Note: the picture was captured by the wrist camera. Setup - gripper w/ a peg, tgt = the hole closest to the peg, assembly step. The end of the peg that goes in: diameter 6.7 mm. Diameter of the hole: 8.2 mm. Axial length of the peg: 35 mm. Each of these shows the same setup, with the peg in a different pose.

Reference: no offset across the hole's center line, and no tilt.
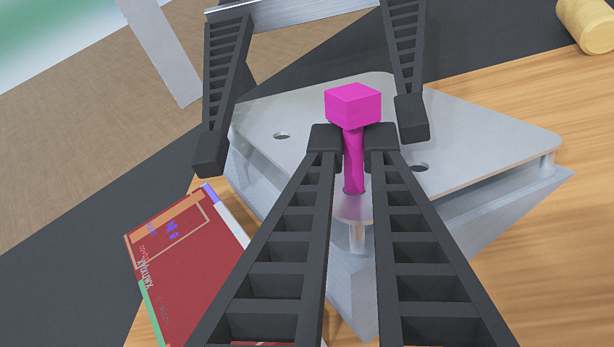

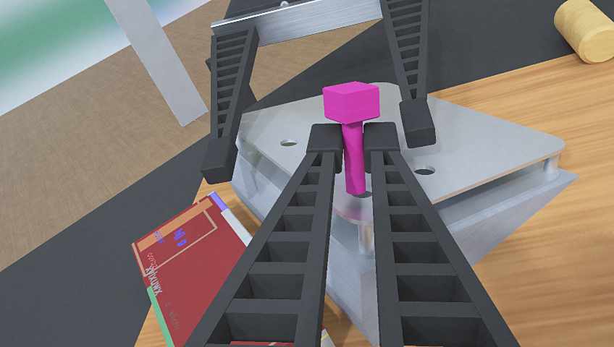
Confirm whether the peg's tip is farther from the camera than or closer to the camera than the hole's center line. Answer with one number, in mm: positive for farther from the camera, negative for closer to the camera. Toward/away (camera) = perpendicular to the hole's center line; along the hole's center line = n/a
-4

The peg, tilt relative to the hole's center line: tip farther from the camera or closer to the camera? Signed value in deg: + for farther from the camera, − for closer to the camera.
-5.3
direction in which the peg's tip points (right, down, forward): [0.09, 0.93, 0.36]
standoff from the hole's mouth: 3 mm

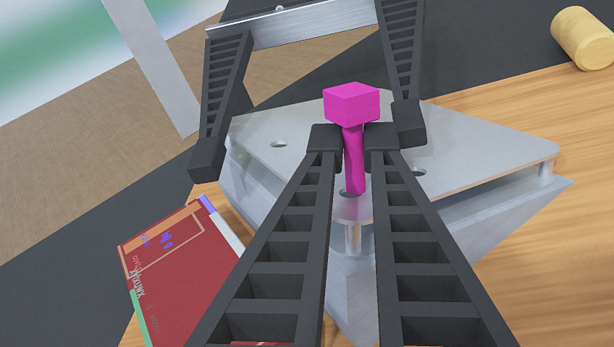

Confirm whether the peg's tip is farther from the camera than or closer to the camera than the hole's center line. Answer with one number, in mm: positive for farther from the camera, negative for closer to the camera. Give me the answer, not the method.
1

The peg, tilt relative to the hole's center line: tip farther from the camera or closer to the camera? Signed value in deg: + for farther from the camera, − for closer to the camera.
1.0
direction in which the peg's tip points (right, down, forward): [0.09, 0.90, 0.43]
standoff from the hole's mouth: 0 mm

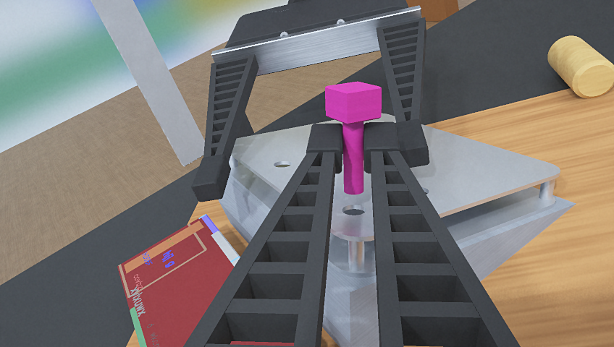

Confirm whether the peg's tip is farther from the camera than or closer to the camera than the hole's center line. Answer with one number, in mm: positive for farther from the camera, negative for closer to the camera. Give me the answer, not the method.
0

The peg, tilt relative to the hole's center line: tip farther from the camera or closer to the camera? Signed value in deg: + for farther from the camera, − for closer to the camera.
0.0
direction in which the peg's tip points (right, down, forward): [0.04, 0.93, 0.36]
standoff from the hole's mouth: 7 mm

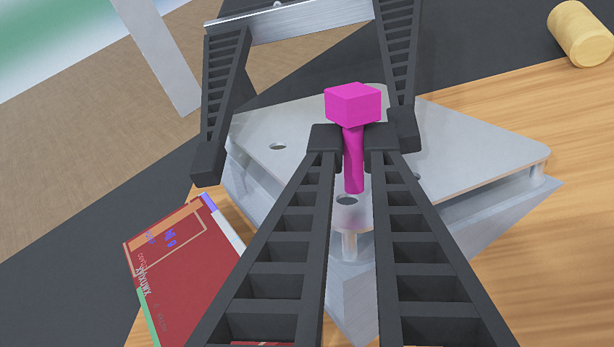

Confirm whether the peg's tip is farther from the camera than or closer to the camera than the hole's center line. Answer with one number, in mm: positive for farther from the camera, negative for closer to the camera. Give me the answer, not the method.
-3

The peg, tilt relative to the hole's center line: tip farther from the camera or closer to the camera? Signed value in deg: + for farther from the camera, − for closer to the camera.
-1.2
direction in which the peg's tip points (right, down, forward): [0.06, 0.89, 0.44]
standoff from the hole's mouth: 5 mm
